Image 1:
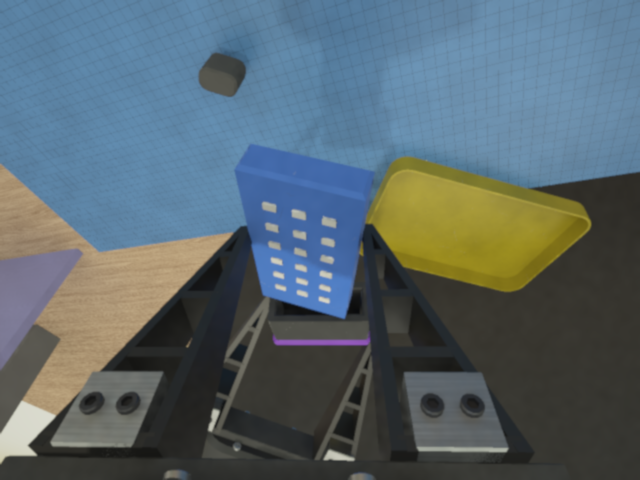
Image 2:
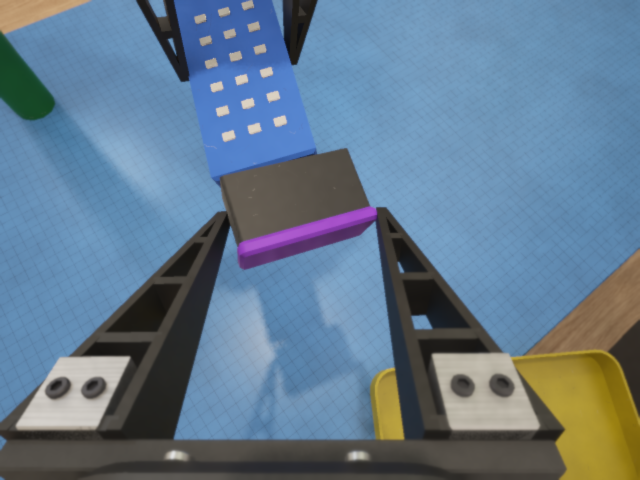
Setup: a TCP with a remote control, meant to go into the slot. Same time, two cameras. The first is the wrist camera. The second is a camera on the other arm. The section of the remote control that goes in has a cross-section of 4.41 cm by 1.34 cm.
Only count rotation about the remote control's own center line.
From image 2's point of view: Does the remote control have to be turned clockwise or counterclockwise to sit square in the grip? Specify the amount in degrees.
clockwise, 16 degrees
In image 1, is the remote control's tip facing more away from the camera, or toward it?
away
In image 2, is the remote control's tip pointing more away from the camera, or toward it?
toward
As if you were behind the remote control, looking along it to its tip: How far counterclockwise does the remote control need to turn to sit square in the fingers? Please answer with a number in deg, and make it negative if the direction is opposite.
16
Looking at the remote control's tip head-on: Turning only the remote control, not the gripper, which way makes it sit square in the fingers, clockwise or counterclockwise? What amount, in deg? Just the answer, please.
clockwise, 16 degrees
